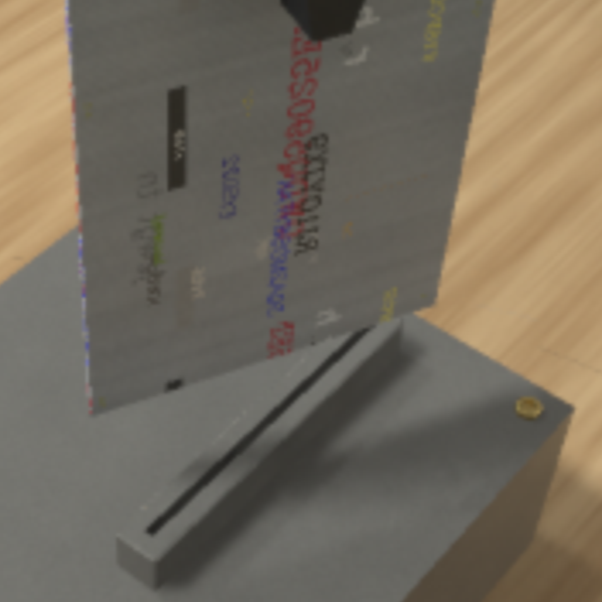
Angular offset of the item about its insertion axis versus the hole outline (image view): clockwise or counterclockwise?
clockwise
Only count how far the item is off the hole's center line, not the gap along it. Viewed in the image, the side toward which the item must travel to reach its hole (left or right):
Right
